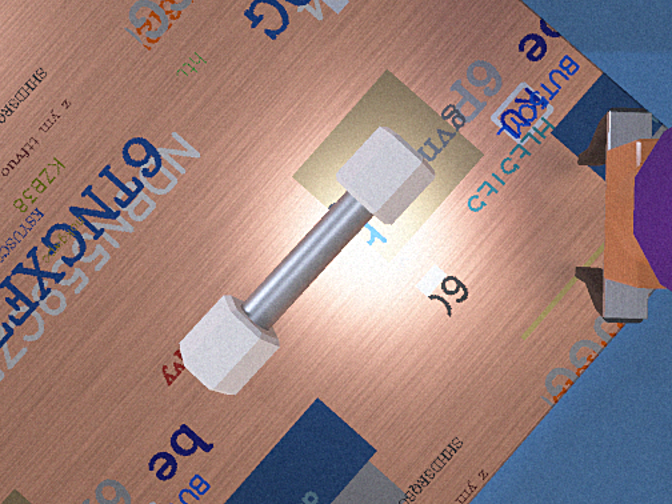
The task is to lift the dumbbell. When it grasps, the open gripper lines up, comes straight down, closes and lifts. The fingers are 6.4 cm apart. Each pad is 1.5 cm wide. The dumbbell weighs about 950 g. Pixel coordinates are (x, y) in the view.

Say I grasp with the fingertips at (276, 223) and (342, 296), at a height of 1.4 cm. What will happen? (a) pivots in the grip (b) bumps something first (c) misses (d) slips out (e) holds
e
